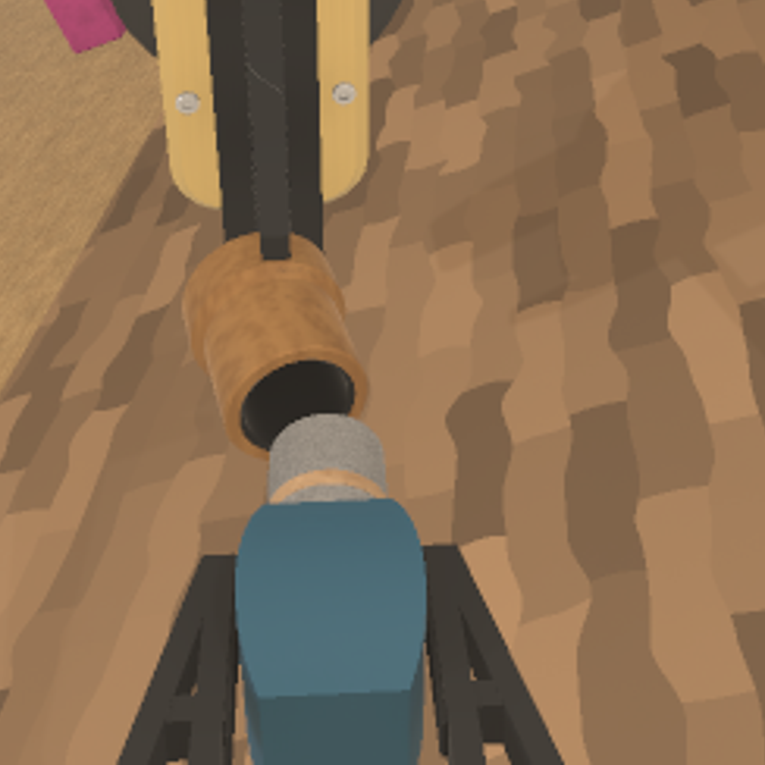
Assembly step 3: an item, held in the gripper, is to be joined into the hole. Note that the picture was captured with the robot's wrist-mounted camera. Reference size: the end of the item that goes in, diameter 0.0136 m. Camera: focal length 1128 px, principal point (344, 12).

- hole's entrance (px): (298, 406)
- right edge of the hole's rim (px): (348, 386)
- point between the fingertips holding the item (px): (330, 565)
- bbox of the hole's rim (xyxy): [244, 364, 349, 448]
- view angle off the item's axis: 48°
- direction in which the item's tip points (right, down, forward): [-0.04, -0.44, 0.90]
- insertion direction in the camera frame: [-0.29, -0.42, 0.86]
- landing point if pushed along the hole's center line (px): (303, 391)
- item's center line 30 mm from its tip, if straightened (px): (413, 690)
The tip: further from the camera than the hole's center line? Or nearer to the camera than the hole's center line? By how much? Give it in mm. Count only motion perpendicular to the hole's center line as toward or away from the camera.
nearer, 2.2 mm
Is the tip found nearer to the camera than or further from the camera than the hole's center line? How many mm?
nearer, 2.2 mm
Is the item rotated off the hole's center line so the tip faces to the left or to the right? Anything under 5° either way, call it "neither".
right
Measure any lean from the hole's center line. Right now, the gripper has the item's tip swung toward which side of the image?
Right
